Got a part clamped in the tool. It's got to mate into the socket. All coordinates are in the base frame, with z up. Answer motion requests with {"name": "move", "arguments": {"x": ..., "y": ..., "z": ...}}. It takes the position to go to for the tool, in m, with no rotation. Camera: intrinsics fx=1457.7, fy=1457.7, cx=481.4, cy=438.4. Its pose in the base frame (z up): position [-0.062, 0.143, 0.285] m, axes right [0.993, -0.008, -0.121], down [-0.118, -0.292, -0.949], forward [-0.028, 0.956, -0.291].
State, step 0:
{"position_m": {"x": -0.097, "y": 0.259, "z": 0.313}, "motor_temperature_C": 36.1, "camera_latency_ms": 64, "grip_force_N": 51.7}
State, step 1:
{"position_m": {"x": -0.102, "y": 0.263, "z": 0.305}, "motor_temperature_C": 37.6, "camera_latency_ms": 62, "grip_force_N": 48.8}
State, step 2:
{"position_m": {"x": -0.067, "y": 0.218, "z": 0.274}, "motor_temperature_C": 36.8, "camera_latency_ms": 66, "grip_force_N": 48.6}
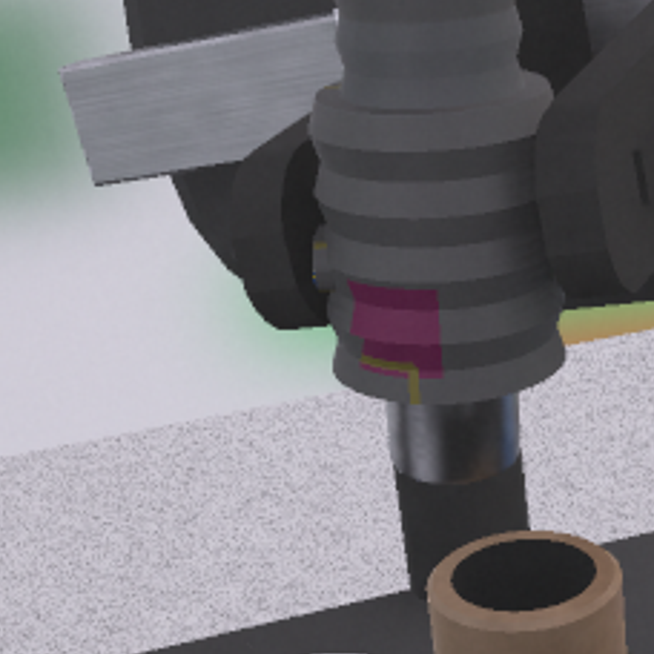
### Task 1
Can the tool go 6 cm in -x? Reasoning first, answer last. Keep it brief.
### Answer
Now at {"x": -0.067, "y": 0.218, "z": 0.274}
Move by {"x": -0.060, "y": 0.000, "z": 0.000}
x: -0.067 - 0.060 = -0.127
y: 0.218 + 0.000 = 0.218
z: 0.274 + 0.000 = 0.274
Answer: {"name": "move", "arguments": {"x": -0.127, "y": 0.218, "z": 0.274}}
